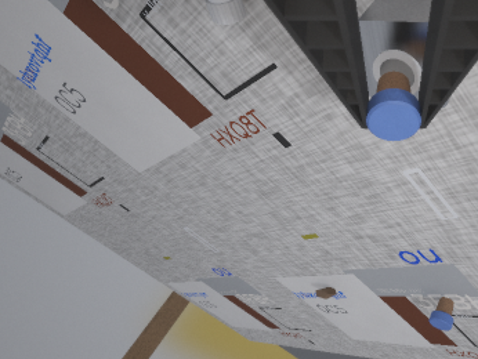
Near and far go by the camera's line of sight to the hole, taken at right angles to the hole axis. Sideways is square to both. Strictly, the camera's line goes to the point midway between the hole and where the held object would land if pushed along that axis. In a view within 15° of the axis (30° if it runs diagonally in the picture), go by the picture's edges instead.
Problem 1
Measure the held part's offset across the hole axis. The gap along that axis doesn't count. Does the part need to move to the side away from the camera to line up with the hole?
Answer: No
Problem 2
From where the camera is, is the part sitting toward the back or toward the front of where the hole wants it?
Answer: back
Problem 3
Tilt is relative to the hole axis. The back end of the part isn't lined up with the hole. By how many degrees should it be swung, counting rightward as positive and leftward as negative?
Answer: -18°
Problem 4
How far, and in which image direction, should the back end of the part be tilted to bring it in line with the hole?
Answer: 18° to the left
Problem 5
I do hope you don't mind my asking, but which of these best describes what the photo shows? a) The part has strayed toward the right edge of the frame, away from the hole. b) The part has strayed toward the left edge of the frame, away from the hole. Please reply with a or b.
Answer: a
